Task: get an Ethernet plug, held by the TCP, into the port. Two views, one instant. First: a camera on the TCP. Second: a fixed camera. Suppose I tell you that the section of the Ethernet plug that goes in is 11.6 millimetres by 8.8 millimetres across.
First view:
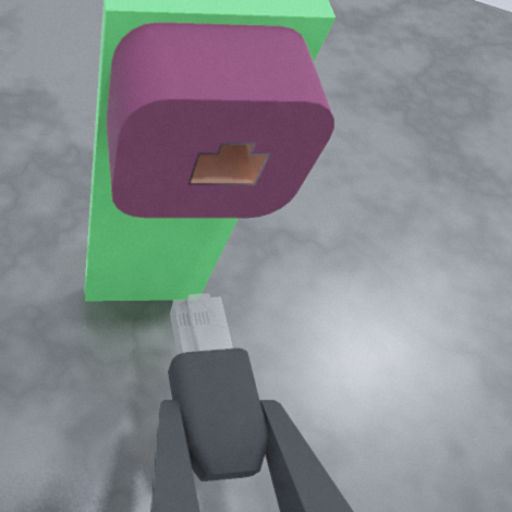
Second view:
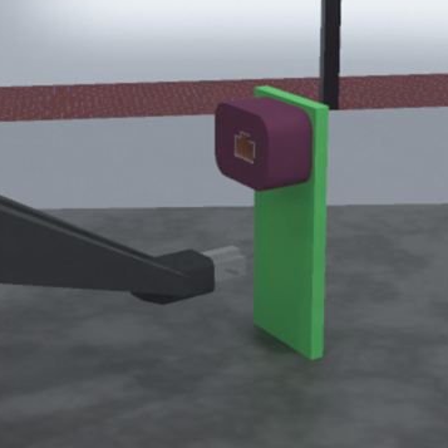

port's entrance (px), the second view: (244, 149)
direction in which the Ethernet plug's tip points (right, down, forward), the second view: [0.82, -0.15, 0.55]
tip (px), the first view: (194, 304)
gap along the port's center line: 0.48 cm
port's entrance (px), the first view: (227, 169)
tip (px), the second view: (237, 261)
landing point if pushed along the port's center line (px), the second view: (248, 259)
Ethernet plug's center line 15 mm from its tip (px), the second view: (202, 270)
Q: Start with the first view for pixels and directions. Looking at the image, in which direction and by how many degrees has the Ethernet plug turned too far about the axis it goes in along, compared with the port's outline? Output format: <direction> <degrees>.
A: counterclockwise 3
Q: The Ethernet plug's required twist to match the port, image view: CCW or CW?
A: CW
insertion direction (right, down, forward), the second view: [0.85, -0.14, 0.51]
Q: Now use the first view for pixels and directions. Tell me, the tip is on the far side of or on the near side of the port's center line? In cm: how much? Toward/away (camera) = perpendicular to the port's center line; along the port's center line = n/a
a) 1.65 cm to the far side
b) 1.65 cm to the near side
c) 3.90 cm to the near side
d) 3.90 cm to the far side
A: d
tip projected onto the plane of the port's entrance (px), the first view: (192, 287)
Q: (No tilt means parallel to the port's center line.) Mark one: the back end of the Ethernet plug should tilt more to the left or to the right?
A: left
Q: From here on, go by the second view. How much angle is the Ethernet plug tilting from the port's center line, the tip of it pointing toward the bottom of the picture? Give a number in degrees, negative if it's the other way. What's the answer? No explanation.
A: -1
